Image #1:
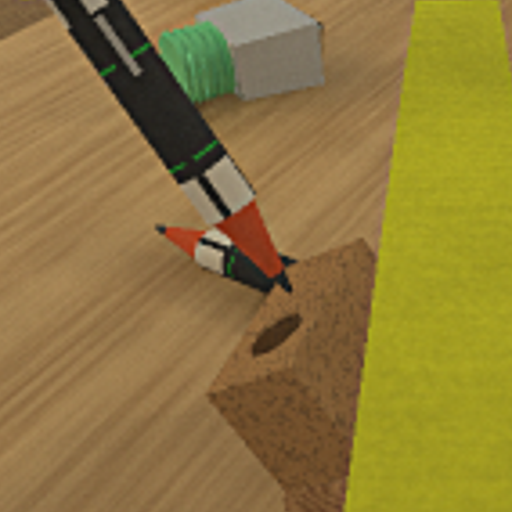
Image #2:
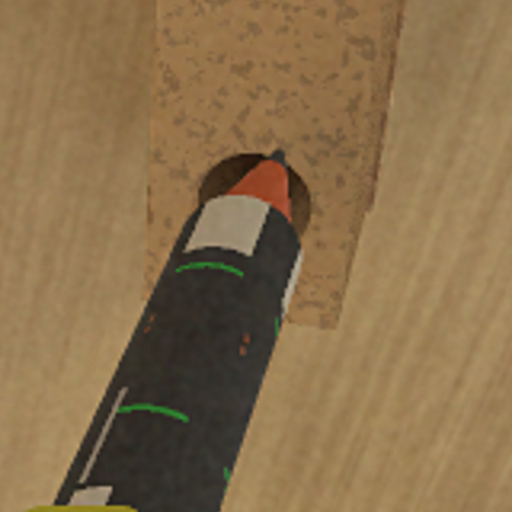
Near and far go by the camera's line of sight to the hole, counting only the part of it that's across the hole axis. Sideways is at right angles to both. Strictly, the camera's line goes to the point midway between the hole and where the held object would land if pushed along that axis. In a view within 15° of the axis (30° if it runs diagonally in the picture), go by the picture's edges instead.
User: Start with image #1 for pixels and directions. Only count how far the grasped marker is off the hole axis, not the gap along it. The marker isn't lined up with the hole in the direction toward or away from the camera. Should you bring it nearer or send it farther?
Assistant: Nearer

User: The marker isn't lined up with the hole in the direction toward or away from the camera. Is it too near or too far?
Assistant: Too far

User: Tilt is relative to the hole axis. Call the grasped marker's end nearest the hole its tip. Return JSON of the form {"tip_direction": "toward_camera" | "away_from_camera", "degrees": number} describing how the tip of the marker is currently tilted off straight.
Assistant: {"tip_direction": "toward_camera", "degrees": 2}

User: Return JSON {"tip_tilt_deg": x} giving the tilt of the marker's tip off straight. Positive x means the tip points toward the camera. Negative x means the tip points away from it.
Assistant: {"tip_tilt_deg": 2}

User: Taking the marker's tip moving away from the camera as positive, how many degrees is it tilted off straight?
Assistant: -2°

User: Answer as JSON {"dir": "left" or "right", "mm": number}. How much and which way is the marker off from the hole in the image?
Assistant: {"dir": "right", "mm": 10.0}

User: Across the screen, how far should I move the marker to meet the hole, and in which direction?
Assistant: 10.0 mm to the left

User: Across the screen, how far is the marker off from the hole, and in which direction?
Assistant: 10.0 mm to the right
